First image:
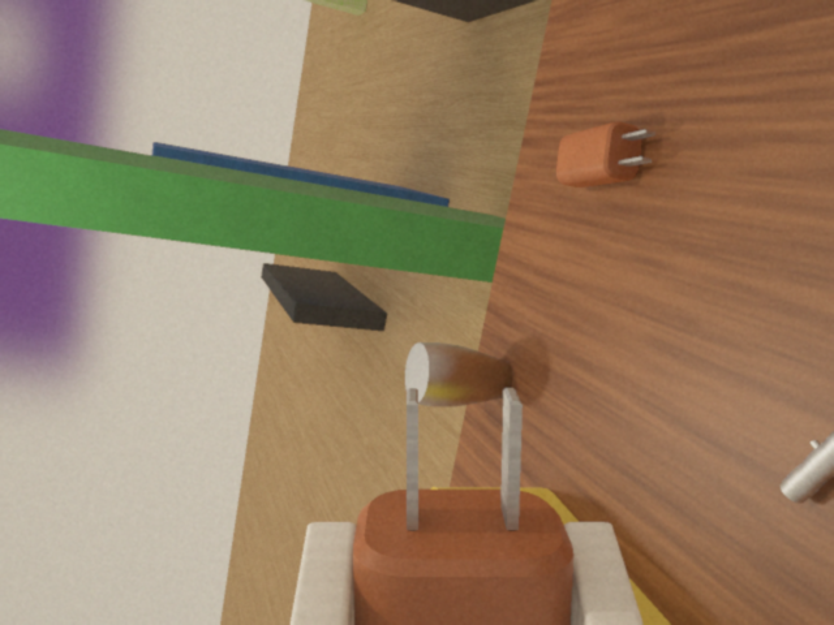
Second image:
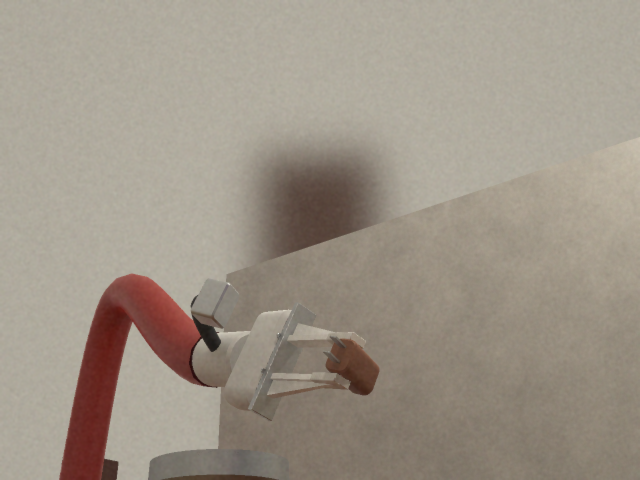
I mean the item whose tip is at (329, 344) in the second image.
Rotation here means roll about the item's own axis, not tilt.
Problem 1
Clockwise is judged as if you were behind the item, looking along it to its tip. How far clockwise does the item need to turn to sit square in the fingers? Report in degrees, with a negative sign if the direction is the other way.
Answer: 0
